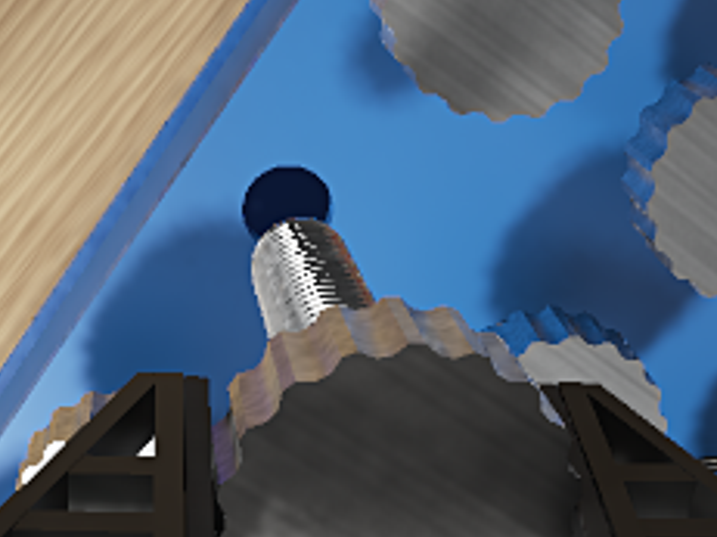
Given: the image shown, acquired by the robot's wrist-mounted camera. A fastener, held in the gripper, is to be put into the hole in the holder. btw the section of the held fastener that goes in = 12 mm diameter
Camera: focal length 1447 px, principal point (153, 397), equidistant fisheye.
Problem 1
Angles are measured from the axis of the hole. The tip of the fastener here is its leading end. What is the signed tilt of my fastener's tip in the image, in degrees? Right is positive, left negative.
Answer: -2.2°

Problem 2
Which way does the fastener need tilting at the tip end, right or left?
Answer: Right

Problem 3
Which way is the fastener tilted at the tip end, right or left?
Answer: Left

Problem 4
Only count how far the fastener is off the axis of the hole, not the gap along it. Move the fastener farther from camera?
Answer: Yes
